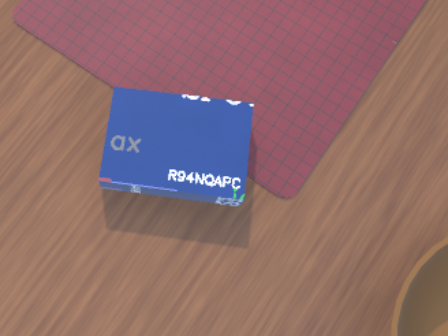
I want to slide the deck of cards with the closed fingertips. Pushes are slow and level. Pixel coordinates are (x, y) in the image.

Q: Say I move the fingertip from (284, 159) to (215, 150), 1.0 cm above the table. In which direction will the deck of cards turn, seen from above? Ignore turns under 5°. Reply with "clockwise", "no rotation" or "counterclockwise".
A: no rotation
